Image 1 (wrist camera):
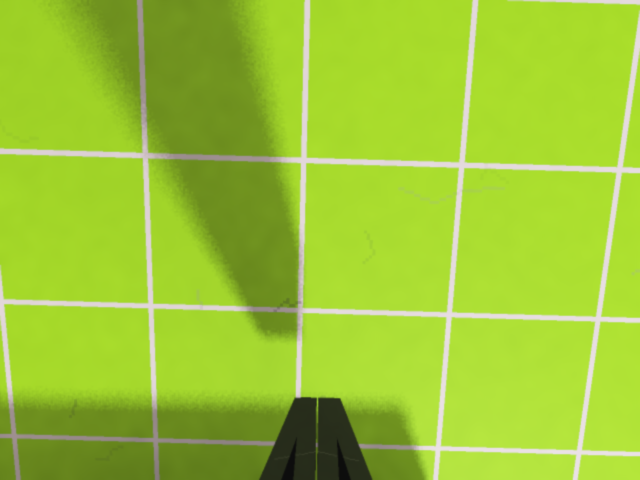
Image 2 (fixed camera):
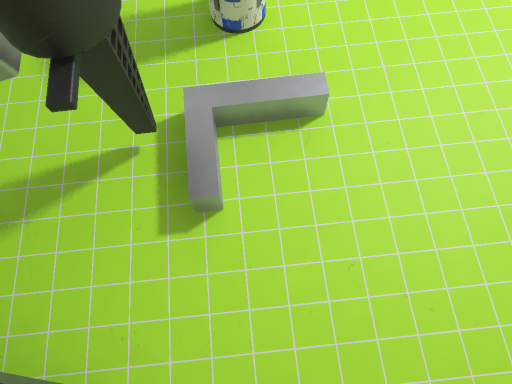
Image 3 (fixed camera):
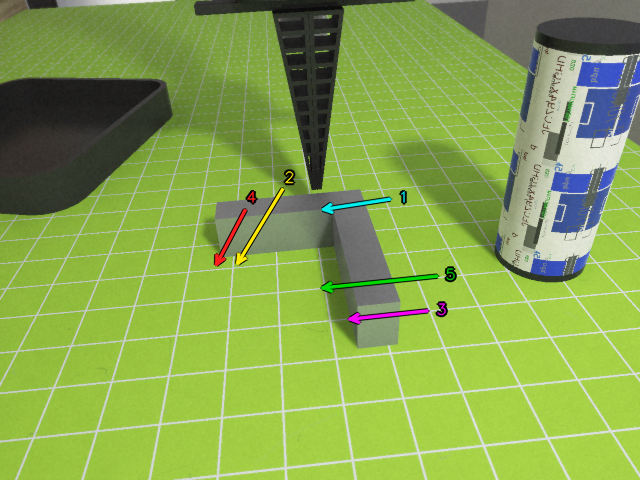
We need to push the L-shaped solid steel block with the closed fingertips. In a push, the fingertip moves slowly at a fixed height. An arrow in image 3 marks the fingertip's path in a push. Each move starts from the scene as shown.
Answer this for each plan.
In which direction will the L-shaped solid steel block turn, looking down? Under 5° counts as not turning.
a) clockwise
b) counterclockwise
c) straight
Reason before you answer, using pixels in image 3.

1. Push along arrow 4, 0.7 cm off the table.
Center of mass: [323, 244]
Path: [245, 210] to [216, 264]
Looking along the push, its line passes 6.4 cm right of the center of mass.
Pushing on the right turns it counterclockwise.
Answer: b

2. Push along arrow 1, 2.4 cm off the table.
Center of mass: [323, 244]
Path: [389, 199] to [323, 209]
Looking along the push, its line passes 2.5 cm right of the center of mass.
Pushing on the right turns it counterclockwise.
Answer: b

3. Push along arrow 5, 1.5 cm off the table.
Center of mass: [323, 244]
Path: [436, 276] to [323, 287]
Looking along the push, its line passes 4.2 cm left of the center of mass.
Pushing on the left turns it clockwise.
Answer: a

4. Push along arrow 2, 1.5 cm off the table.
Center of mass: [323, 244]
Path: [282, 189] to [237, 262]
Looking along the push, its line passes 4.5 cm right of the center of mass.
Pushing on the right turns it counterclockwise.
Answer: b
